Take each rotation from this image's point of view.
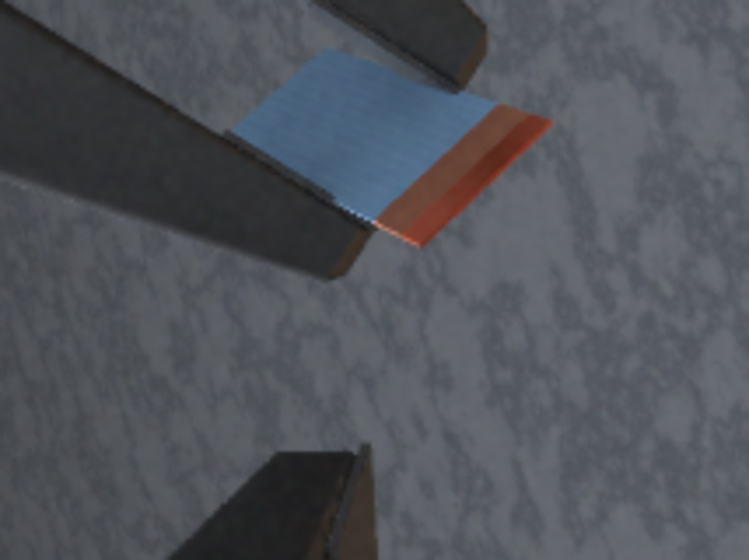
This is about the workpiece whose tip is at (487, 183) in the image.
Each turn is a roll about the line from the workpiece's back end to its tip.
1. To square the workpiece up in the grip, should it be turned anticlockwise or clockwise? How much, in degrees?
16 degrees anticlockwise
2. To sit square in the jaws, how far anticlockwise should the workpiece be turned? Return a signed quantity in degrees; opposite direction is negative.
16
